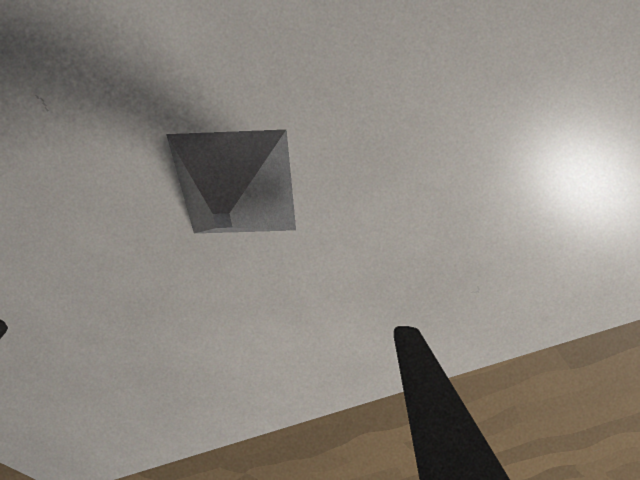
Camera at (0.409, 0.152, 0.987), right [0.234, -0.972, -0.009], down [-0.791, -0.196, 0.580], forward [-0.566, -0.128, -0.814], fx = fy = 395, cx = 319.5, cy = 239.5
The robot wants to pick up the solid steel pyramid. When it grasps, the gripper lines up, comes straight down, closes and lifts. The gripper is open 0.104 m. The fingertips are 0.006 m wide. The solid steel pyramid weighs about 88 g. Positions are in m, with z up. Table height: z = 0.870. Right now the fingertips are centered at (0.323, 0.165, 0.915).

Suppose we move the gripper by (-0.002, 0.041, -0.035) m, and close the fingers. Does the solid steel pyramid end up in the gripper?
No.
